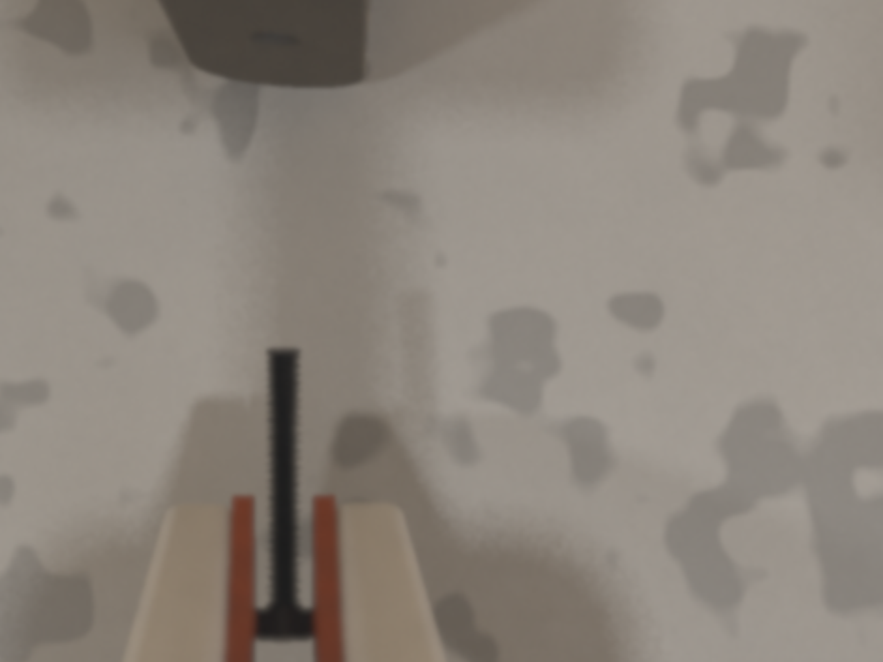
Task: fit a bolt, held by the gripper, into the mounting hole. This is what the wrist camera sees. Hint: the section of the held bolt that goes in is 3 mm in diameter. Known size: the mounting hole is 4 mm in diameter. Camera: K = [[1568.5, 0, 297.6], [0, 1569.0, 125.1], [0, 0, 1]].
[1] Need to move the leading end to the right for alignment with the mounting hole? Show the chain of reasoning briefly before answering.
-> Leading end at [283, 349], mounting hole at [274, 39]
Gap along the axis ≈ 26.4 mm
Pushed straight in, it lands at [313, 35]
Its miss has a component of 38.4 px to the right
Scale that way ≈ 11.69 px/mm
Offset = 38.4 / 11.69 = 3.3 mm
Answer: no
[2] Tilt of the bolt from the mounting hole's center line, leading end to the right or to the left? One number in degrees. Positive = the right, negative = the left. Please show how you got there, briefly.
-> Leading end at [283, 349]
20 mm back along its center line: [284, 604]
If it were straight, that would be at [259, 601]
The difference has a component of 24.5 px to the right
At about 12.6 px/mm, that's 24.5 / 12.6 = 1.9 mm
Its tail end leans asin(1.9 / 20) = 5° that way, so its leading end points to the left
Answer: -5
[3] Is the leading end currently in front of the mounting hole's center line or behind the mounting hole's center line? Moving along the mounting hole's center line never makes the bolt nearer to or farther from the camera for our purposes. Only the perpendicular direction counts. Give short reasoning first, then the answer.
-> Leading end at [283, 349], mounting hole at [274, 39]
Gap along the axis ≈ 26.4 mm
Pushed straight in, it lands at [313, 35]
Its miss has a component of 7.5 px toward the viewer
Scale that way ≈ 2.51 px/mm
Offset = 7.5 / 2.51 = 3.0 mm
Answer: in front
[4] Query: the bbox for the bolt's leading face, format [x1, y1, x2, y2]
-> [265, 347, 301, 351]
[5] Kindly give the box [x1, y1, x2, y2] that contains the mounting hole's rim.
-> [251, 33, 297, 44]
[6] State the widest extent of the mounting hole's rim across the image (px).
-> 46 px
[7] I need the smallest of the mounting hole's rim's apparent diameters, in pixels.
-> 10 px
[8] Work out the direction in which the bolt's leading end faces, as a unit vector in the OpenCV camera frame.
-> [-0.01, -0.97, 0.25]
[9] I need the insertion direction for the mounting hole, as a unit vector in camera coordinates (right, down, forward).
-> [0.09, -0.98, 0.16]
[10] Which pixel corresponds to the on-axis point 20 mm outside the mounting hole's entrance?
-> [251, 269]
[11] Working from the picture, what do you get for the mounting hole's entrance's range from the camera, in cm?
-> 13.6 cm
